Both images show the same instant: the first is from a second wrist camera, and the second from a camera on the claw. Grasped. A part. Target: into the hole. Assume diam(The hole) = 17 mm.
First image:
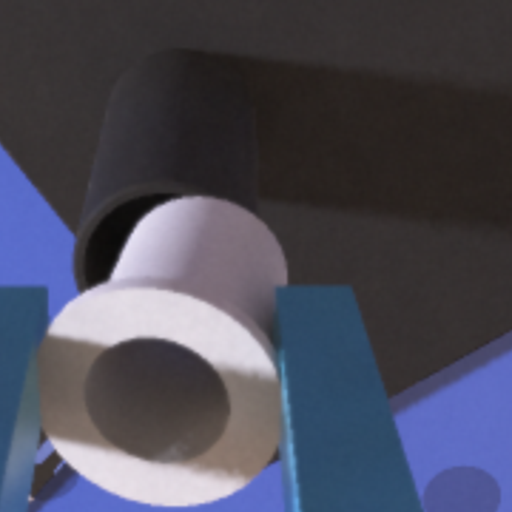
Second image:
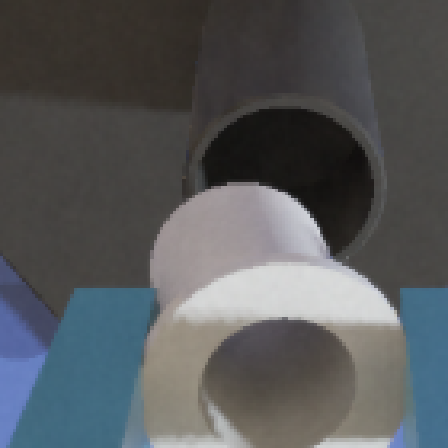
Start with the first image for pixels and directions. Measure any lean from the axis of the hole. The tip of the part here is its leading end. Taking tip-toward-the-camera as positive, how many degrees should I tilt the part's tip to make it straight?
-2.2 degrees
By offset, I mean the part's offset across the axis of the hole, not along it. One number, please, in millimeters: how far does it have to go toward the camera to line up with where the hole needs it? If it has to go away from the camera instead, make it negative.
-4 mm
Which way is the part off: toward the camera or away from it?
Toward the camera, 4 mm.
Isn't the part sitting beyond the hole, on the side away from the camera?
No
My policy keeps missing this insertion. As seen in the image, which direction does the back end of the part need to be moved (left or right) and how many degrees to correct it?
Right, 8.7 degrees
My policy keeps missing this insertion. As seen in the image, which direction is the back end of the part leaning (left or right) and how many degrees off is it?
Left, 8.7 degrees
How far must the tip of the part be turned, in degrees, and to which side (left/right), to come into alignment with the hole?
8.7 degrees, left
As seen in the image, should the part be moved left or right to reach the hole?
Left
